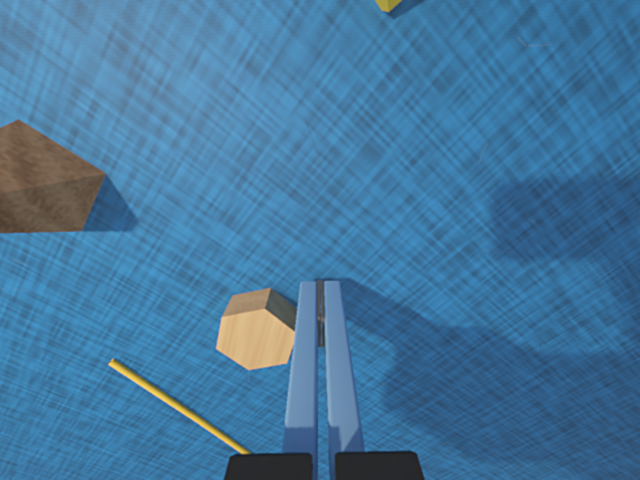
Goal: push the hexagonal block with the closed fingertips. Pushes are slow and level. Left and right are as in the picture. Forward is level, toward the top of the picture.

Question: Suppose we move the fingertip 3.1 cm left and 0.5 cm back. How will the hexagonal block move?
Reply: It slides, and turns counterclockwise by about 35° (seen from above).
